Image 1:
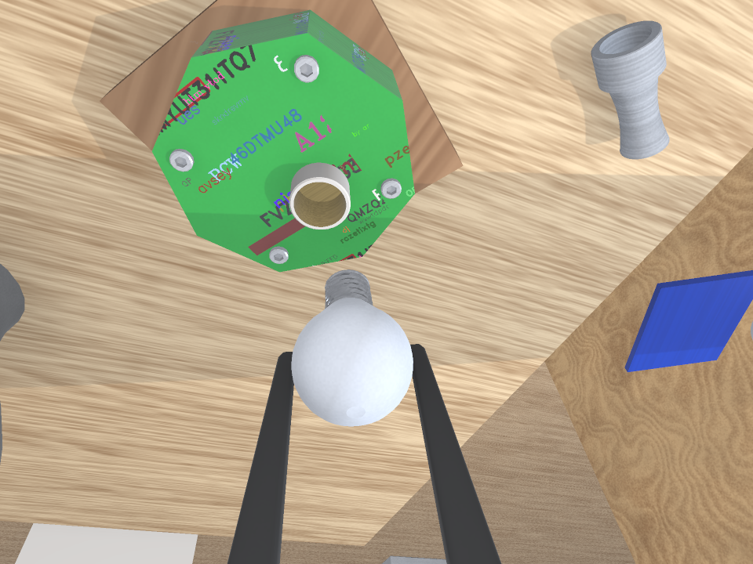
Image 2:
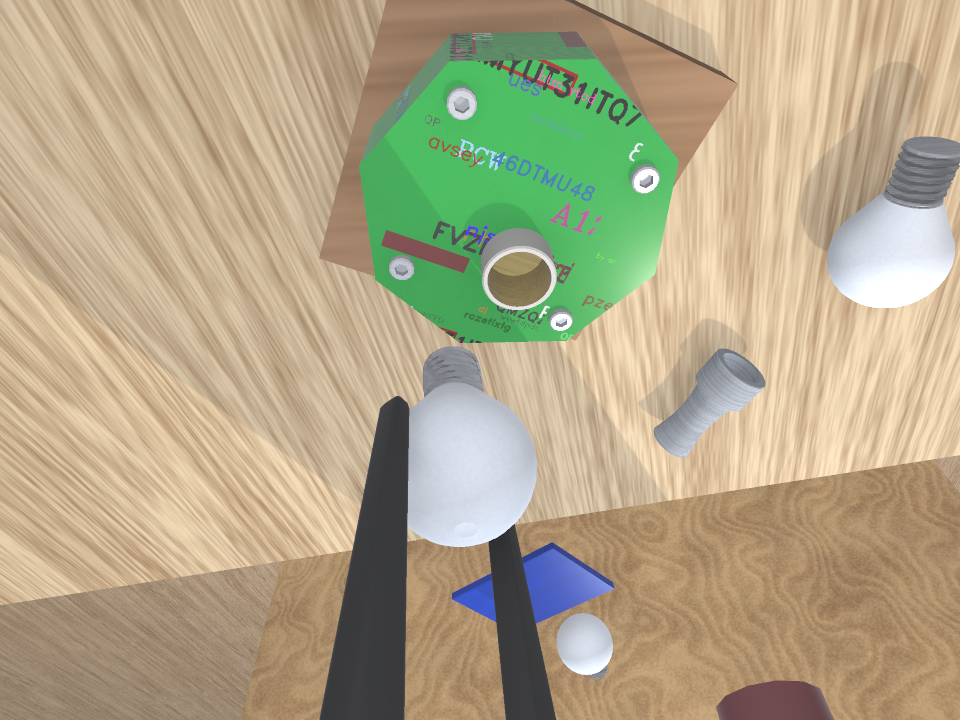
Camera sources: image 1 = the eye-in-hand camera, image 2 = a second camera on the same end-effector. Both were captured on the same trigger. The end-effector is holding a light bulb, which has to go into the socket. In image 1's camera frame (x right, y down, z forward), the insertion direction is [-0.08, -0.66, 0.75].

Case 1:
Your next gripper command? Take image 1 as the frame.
Swing the light bulb's back end 5 degrees away from the viewer, pivoting on its leading end. Shift the light bulb 8 mm to the left and 24 mm toward the viewer. Then slide it straight in.
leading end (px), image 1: (347, 286)
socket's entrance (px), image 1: (320, 205)
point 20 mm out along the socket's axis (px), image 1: (319, 247)
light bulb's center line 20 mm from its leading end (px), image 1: (350, 331)
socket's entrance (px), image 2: (519, 280)
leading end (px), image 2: (451, 368)
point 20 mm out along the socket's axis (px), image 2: (526, 332)
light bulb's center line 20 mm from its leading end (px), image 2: (456, 425)
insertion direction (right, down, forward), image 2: [-0.02, -0.64, 0.77]
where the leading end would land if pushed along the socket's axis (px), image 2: (451, 348)
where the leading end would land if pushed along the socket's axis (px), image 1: (346, 270)
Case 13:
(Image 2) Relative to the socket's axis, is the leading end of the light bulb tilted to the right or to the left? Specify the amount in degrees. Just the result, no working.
4 degrees left
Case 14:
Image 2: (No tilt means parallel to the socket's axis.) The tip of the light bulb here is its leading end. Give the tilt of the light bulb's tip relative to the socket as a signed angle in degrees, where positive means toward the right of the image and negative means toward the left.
-4°
